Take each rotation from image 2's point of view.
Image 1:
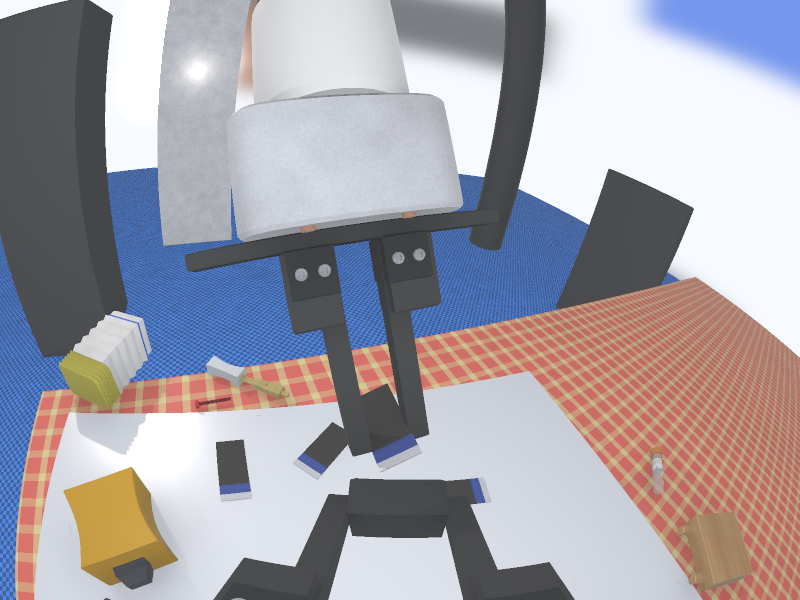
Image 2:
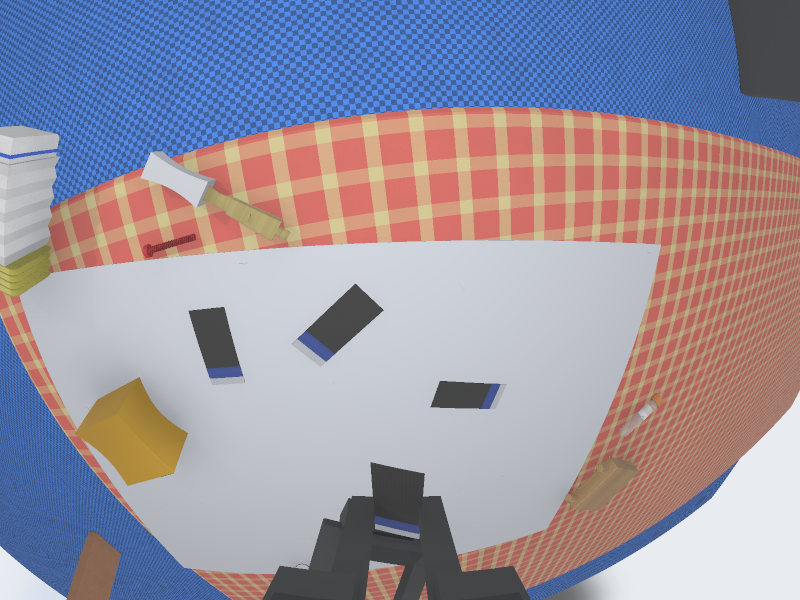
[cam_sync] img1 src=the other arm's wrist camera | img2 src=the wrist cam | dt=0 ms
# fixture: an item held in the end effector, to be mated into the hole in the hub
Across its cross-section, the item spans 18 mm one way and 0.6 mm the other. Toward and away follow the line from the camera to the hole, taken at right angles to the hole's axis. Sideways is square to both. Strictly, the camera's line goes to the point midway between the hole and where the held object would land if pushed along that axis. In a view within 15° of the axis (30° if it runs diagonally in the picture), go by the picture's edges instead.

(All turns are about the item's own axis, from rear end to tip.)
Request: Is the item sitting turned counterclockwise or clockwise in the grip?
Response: Clockwise

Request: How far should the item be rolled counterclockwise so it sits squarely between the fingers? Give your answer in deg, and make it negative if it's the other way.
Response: 16.4
